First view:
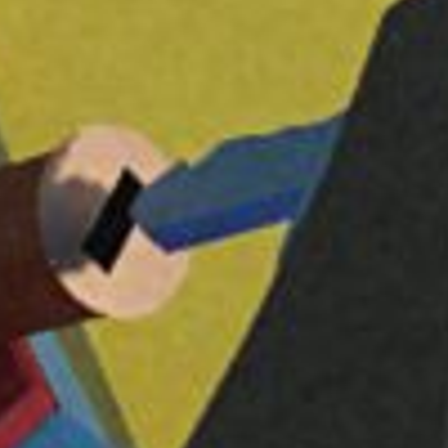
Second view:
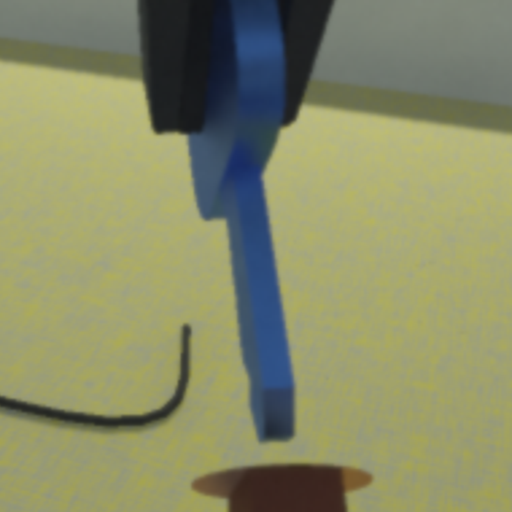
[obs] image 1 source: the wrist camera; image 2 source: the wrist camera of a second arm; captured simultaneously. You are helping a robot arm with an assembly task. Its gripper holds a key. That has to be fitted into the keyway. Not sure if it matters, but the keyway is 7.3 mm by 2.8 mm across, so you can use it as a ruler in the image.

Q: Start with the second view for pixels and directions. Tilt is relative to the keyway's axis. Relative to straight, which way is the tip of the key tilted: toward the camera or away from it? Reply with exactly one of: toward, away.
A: away
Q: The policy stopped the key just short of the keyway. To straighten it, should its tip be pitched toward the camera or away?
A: Its tip should be pitched toward the camera.
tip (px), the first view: [148, 210]
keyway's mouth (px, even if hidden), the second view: [281, 483]
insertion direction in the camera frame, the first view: [-0.78, 0.24, 0.58]
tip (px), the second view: [276, 439]
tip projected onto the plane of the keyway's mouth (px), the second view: [281, 483]
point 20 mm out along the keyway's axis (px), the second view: [255, 223]
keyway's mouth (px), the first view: [116, 220]
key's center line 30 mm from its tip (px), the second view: [224, 73]
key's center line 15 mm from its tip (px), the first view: [299, 165]
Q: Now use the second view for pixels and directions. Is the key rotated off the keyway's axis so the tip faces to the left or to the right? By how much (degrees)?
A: right, 2.6 deg
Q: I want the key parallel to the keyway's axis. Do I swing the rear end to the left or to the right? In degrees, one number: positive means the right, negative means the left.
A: +2.6
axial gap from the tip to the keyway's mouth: 3 mm
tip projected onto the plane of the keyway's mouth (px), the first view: [116, 220]
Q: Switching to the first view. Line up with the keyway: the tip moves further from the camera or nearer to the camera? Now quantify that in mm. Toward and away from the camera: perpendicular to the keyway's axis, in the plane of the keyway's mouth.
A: 0 mm
